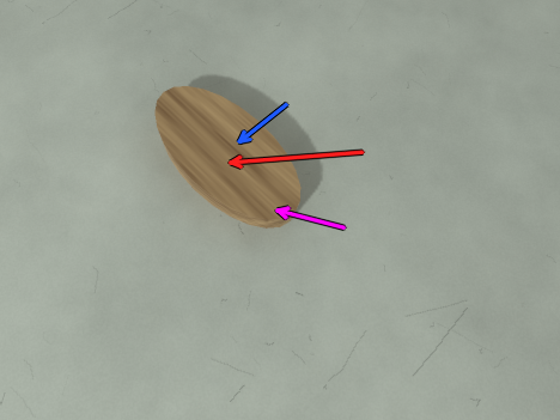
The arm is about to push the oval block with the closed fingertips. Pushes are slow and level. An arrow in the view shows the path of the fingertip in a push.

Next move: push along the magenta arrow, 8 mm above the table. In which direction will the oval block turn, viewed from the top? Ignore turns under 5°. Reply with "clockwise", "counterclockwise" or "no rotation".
clockwise
